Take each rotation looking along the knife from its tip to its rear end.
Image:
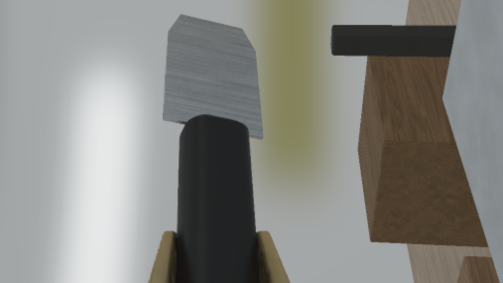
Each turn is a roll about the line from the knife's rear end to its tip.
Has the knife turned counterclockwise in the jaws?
Yes
